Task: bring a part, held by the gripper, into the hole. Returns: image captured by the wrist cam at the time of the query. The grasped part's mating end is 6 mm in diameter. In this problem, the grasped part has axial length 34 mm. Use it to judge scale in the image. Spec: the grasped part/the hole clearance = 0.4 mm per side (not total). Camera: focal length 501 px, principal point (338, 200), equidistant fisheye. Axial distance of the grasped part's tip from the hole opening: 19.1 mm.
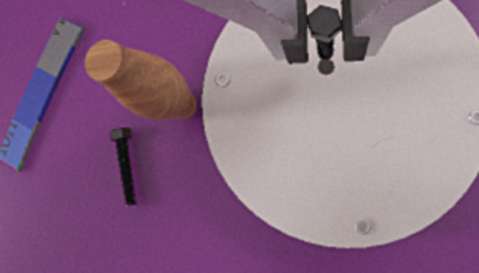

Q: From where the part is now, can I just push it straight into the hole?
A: Yes. It's lined up and straight, so slide it straight in.
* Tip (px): (325, 52)
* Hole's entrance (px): (326, 66)
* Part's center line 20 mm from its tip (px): (324, 35)
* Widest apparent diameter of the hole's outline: 18 px
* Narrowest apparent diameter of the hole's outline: 17 px
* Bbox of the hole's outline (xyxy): [317, 58, 335, 74]
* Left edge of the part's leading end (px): (317, 52)
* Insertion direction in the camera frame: [-0.01, -0.02, 1.00]
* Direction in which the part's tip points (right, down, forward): [-0.02, -0.02, 1.00]
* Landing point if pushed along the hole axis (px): (326, 66)
